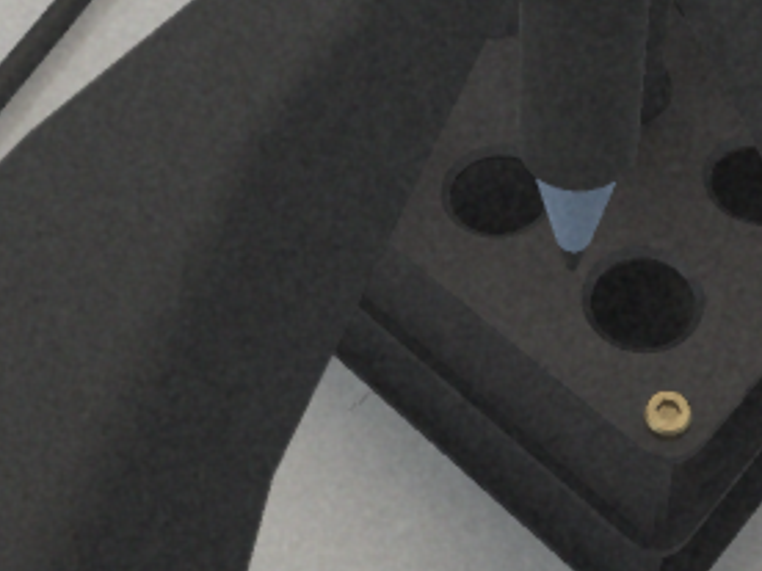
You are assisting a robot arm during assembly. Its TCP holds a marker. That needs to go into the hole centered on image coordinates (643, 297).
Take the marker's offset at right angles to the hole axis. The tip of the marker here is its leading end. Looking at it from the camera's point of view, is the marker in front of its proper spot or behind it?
front
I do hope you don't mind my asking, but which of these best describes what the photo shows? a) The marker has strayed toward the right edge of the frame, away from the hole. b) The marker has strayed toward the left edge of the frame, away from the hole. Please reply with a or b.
b
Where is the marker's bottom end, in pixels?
(572, 266)
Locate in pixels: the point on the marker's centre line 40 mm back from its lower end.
(582, 45)
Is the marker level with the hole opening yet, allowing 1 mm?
no
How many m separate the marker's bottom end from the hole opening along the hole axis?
0.024 m
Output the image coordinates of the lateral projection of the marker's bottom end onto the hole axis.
(653, 187)
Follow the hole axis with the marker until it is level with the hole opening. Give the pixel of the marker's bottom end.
(567, 377)
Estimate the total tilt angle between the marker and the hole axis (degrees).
0.2°
